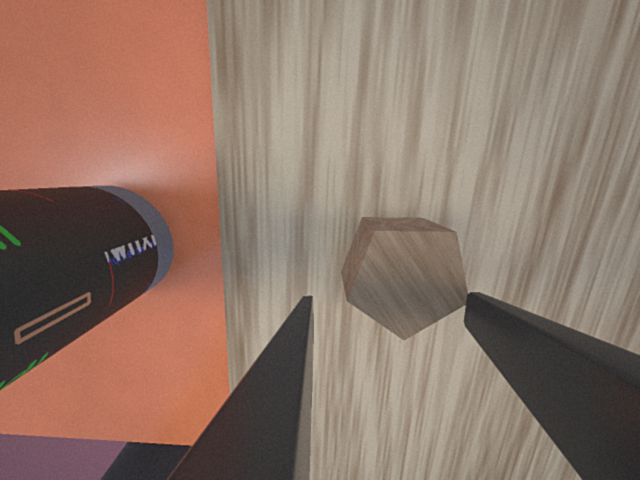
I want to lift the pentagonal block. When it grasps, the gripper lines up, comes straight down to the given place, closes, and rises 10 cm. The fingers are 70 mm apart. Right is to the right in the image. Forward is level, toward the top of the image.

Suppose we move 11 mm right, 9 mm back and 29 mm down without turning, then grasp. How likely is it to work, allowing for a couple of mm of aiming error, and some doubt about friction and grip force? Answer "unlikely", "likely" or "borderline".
borderline
